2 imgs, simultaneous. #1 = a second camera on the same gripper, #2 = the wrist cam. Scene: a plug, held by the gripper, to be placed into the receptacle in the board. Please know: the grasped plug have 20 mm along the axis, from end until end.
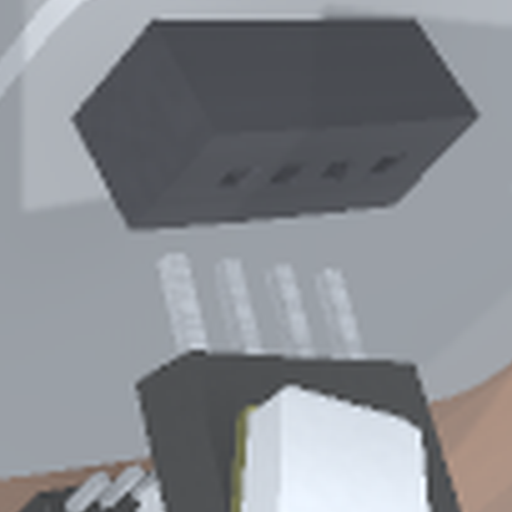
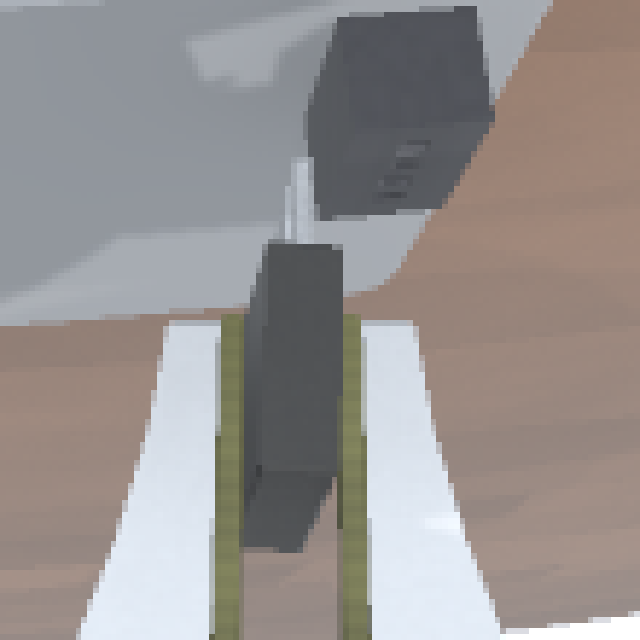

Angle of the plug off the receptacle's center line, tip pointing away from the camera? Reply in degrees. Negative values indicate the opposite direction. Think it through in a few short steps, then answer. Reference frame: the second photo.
If it were straight, the plug would be seen about 75° from end-on
It's seen about 63° from end-on
Its rear end leans 75 - 63 = 12° toward the camera, so its tip points away from the camera
Final answer: 12
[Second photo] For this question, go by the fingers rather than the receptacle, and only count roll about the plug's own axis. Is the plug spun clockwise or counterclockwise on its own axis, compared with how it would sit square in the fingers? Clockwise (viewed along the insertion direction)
Clockwise
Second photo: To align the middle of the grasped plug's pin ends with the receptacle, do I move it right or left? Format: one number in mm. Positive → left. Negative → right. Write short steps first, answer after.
Tip at (291, 202), receptacle at (401, 173)
Gap along the axis ≈ 1.2 mm
Pushed straight in, it lands at (288, 184)
Its miss has a component of 112.9 px left
Scale that way ≈ 16.23 px/mm
Offset = 112.9 / 16.23 = 7.0 mm
Final answer: -7.0
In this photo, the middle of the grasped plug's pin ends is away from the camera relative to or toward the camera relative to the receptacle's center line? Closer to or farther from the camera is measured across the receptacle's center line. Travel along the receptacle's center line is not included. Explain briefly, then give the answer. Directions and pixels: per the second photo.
The second photo: tip at (291, 202), receptacle at (401, 173)
The first photo: tip at (251, 266), receptacle at (312, 174)
Let g be the gap along the axis, d the offset away from the second photo's camera, and s the offset to the right in the second photo
s ≈ -7.0 mm
In the second photo it looks 0.8 mm out along the axis: 0.96 g + 0.27 d + 0.01 s = 0.8
In the first photo it looks -5.3 mm across the axis (right is positive): 0.76 d + 0.65 s = -5.3
Solving: g = 1.2 mm, d = -1.0 mm
Final answer: Toward
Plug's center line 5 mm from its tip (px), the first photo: (273, 350)
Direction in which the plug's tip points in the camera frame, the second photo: [0.03, -0.79, 0.61]
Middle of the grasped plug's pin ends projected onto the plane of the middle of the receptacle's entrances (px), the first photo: (241, 249)
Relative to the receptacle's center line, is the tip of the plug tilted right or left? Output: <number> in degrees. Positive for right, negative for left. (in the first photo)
14
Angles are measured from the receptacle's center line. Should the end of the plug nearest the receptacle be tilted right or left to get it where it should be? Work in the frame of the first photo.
left
